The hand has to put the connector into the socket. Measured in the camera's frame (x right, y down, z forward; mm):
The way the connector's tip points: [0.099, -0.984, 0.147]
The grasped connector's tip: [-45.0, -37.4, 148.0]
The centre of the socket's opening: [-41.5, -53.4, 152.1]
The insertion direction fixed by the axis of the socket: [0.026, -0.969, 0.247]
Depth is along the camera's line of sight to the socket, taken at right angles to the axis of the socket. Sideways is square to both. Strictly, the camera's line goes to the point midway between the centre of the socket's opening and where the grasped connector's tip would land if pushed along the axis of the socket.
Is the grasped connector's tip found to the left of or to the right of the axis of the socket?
left
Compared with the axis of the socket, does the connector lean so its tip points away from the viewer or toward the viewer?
toward
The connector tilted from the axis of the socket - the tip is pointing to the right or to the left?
right
